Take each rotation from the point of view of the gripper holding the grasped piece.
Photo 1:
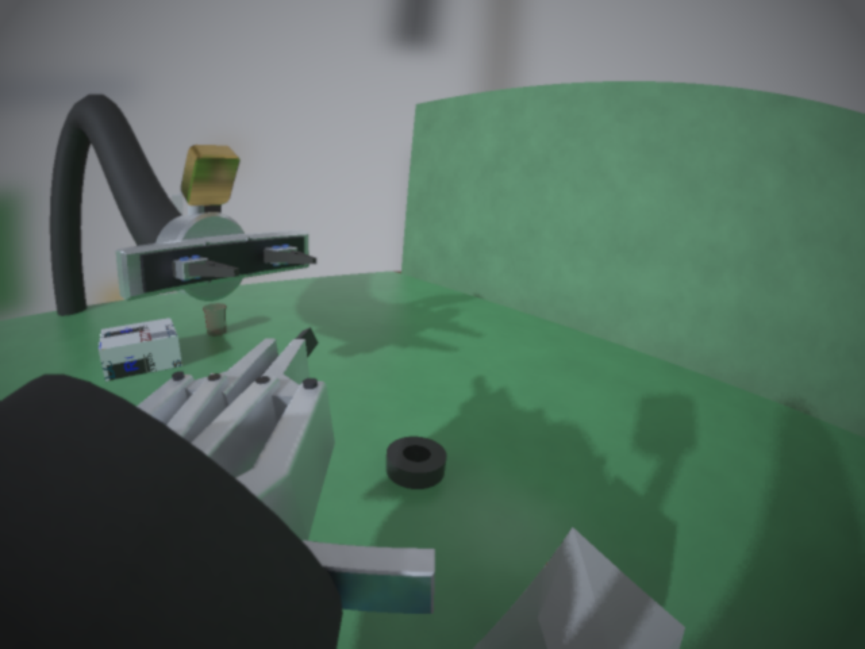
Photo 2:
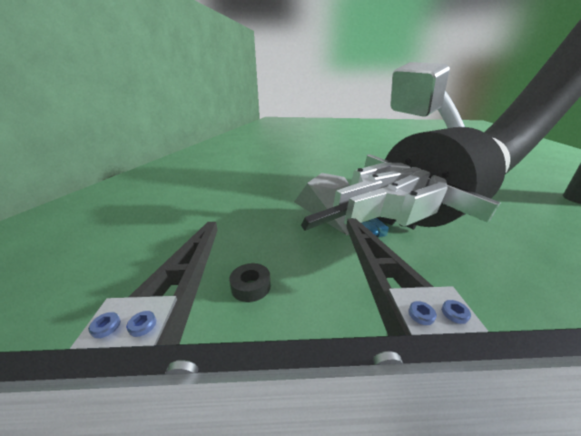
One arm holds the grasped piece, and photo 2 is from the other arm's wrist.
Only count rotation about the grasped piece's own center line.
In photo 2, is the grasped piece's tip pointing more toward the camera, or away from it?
toward
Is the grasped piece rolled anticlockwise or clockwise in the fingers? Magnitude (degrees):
22 degrees anticlockwise
